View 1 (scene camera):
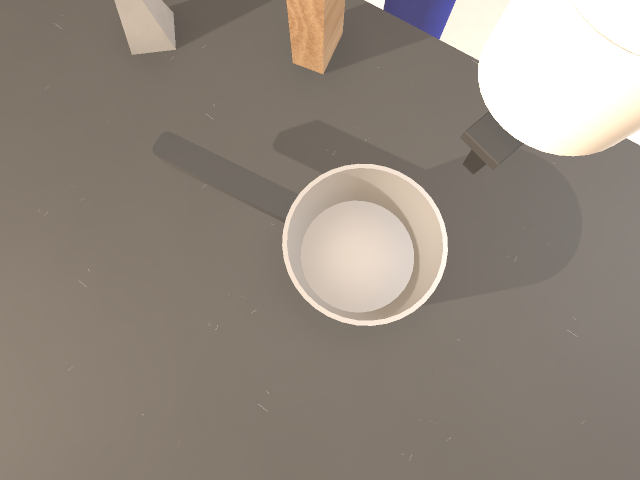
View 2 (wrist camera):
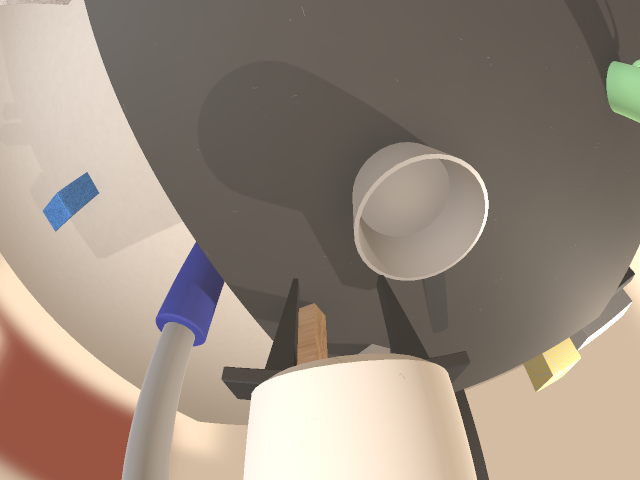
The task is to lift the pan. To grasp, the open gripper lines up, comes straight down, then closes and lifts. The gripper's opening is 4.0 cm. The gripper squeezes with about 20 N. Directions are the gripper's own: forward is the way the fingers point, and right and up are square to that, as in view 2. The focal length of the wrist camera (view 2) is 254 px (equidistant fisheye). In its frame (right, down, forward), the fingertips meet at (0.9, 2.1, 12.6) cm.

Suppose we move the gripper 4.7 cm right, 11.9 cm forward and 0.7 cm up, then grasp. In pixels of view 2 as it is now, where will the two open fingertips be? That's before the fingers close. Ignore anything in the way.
(356, 179) and (399, 179)

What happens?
A finger hits the pan on the way in.
